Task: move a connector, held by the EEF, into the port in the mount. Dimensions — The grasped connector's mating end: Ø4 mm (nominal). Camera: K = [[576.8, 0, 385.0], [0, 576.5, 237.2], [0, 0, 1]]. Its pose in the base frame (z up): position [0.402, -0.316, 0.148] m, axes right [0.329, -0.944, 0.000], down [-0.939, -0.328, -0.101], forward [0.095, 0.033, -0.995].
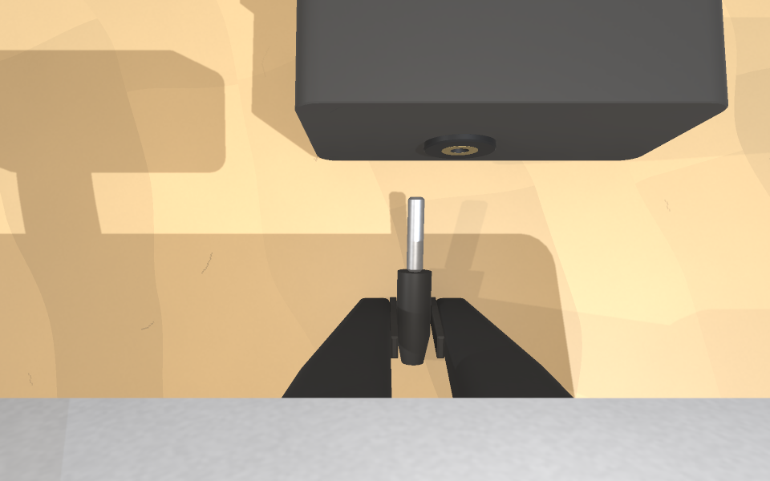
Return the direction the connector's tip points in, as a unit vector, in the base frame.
[0.93, 0.30, 0.19]
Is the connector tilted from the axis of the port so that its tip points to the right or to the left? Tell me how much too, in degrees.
Right, 2°
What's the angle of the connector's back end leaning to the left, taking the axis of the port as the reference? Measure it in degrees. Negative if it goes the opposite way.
2
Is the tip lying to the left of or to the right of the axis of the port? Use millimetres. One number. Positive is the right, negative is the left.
-10.3
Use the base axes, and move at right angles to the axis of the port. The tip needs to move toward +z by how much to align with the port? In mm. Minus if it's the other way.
6.6
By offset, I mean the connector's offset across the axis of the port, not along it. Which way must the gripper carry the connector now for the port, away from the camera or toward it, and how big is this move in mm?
Toward the camera, 5.7 mm.
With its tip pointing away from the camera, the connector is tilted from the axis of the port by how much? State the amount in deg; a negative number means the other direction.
-11
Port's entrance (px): (459, 150)
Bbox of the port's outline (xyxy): [450, 148, 469, 153]
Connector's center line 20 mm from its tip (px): (414, 279)
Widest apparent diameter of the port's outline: 19 px
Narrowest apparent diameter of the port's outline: 5 px
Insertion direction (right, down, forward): [0.00, -0.99, 0.10]
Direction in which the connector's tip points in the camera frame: [0.02, -1.00, -0.09]
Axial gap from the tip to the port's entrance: 9.7 mm
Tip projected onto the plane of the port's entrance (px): (416, 157)
